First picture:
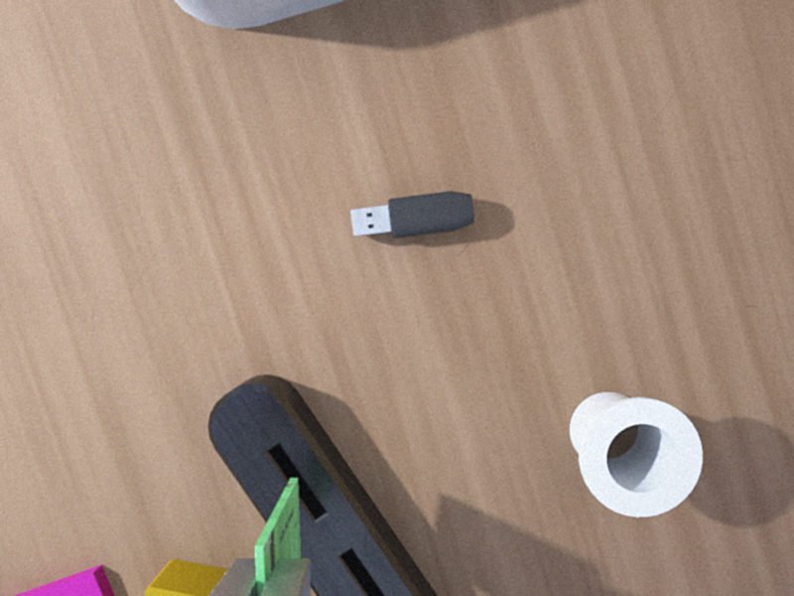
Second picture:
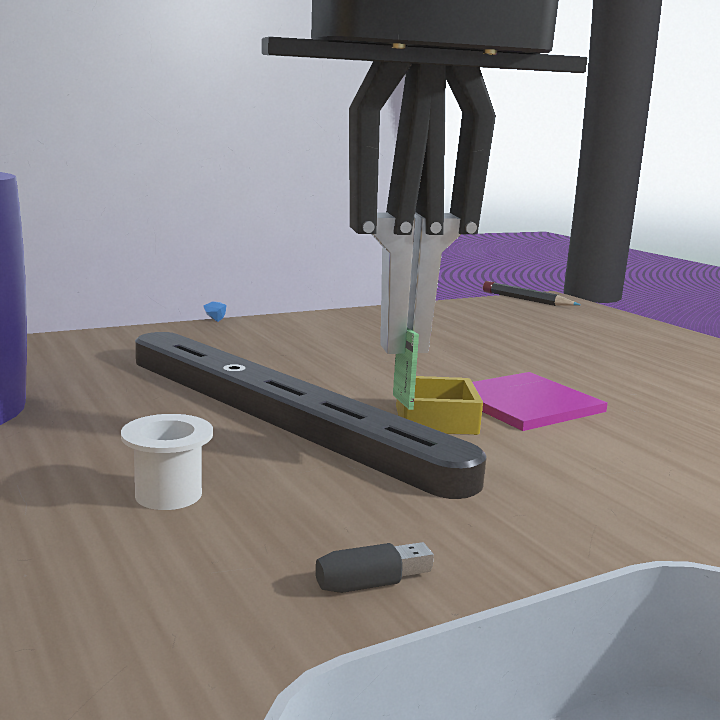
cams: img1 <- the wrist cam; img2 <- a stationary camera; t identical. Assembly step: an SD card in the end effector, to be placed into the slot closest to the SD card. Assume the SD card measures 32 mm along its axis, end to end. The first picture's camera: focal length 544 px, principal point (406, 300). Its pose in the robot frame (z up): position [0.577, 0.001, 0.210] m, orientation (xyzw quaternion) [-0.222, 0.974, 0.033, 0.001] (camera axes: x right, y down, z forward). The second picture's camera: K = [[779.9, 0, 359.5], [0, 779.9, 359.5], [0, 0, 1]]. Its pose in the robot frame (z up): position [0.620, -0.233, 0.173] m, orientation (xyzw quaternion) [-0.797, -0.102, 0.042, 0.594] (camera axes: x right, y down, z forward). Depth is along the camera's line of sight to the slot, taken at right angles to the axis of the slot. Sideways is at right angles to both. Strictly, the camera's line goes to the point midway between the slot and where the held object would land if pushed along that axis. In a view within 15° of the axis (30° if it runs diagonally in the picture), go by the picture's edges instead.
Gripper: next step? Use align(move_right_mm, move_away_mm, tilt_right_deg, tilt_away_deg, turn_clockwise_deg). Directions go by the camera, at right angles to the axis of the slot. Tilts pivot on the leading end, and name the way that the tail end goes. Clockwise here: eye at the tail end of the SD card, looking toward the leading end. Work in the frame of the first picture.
align(-4.3, -2.8, -1, -6, -34)

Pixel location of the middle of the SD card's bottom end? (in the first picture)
(295, 517)

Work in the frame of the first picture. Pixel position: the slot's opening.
(297, 483)

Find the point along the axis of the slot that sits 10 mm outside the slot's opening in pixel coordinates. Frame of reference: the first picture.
(289, 496)

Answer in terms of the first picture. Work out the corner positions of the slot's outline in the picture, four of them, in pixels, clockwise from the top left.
(267, 452), (278, 444), (326, 513), (315, 521)

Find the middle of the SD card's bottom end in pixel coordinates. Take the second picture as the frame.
(402, 402)

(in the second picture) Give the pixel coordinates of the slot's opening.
(408, 435)

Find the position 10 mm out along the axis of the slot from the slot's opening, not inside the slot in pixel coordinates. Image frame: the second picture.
(410, 413)

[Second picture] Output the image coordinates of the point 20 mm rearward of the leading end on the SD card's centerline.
(405, 356)

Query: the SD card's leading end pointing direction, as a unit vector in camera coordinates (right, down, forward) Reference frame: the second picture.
[-0.06, 0.98, 0.19]

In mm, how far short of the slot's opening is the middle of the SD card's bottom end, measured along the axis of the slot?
14 mm

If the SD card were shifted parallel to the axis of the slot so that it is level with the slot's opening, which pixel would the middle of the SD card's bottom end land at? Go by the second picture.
(400, 431)

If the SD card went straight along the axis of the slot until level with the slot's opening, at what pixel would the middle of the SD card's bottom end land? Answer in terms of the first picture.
(305, 497)

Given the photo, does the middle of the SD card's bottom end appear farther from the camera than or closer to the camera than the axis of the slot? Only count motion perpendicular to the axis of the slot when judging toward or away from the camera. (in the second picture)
farther

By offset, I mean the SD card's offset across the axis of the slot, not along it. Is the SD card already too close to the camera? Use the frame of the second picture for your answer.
No
